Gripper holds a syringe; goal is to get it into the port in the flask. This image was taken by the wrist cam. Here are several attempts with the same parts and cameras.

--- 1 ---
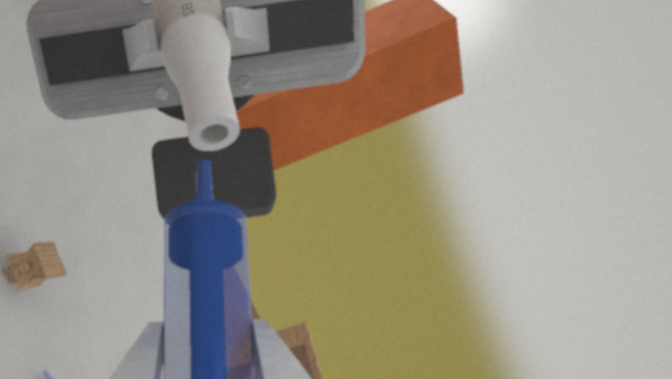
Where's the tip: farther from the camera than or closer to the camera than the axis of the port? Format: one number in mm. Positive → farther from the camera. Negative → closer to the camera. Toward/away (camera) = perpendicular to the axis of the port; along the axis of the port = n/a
0.4
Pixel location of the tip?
(203, 163)
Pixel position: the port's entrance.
(214, 134)

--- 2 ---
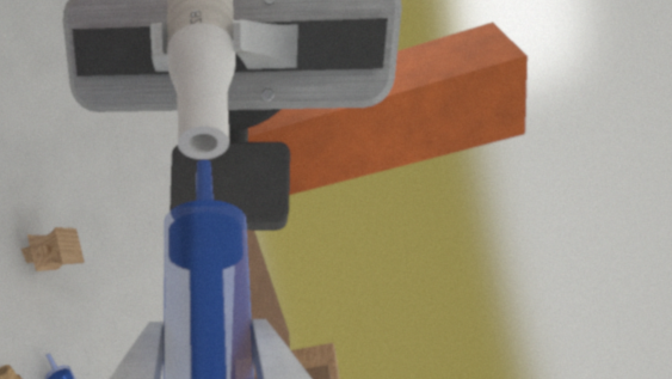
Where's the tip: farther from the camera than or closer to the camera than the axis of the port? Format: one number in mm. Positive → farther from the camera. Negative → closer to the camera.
0.0
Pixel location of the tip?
(203, 163)
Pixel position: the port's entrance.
(203, 143)

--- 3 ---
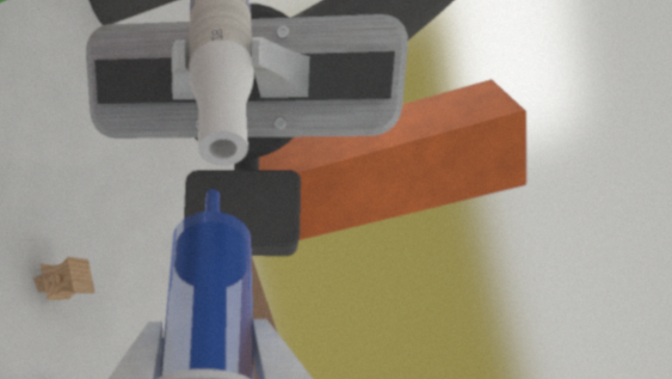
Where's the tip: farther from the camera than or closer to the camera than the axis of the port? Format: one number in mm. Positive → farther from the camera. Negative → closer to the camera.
6.0
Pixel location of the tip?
(212, 194)
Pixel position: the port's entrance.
(223, 149)

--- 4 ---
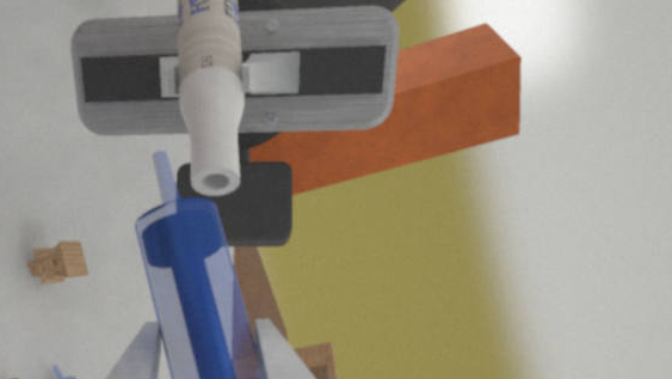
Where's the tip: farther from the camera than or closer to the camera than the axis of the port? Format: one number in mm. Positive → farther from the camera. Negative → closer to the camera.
-15.2
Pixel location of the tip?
(159, 154)
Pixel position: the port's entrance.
(215, 182)

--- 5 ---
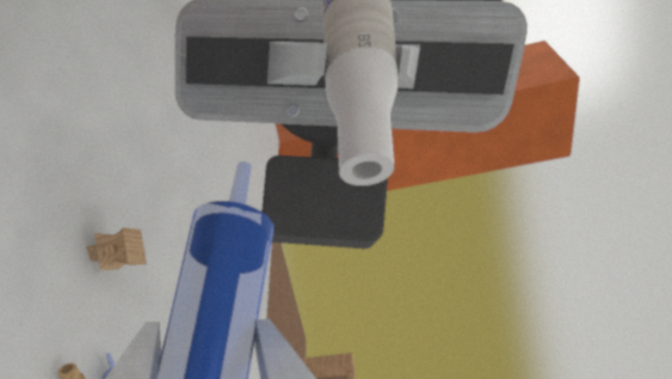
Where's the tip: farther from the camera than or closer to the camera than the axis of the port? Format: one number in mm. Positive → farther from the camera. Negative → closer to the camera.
-5.0
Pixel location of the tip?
(244, 165)
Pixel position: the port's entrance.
(366, 170)

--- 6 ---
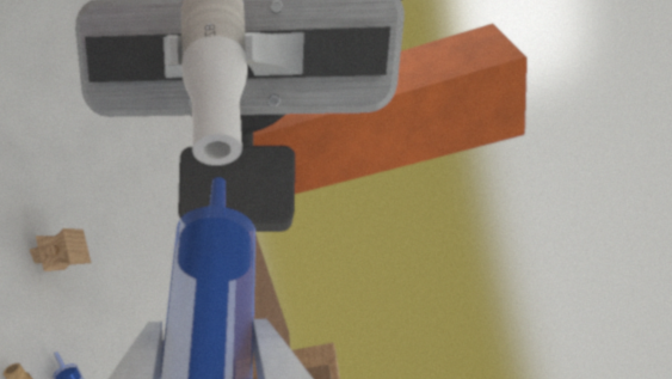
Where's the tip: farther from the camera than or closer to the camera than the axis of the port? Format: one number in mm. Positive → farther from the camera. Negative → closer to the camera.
0.1
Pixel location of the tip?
(219, 182)
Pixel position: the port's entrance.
(217, 150)

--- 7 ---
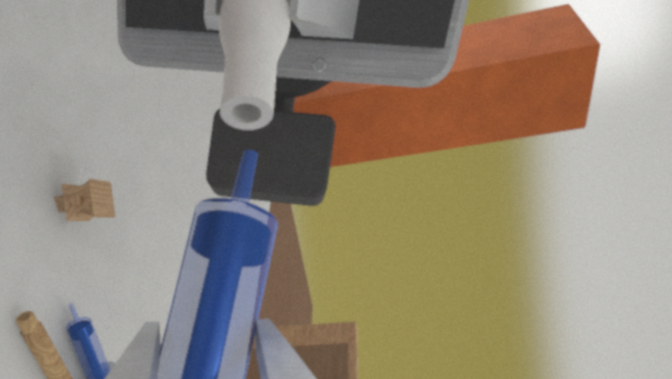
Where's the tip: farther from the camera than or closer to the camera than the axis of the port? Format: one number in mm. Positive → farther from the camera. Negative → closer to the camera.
-0.5
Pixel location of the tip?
(250, 153)
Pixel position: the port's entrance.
(246, 113)

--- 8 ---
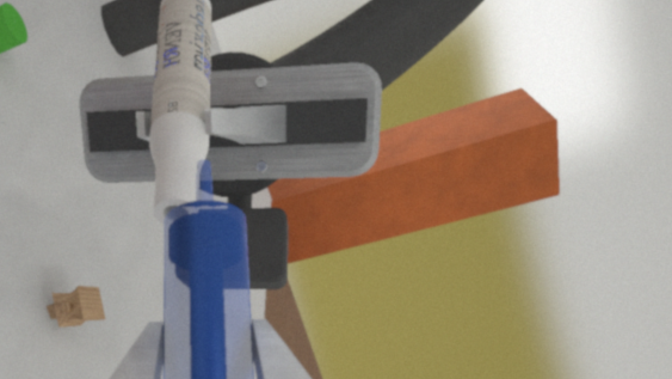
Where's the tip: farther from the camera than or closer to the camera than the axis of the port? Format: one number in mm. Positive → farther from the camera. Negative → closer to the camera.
-22.5
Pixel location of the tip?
(203, 163)
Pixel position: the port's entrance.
(175, 213)
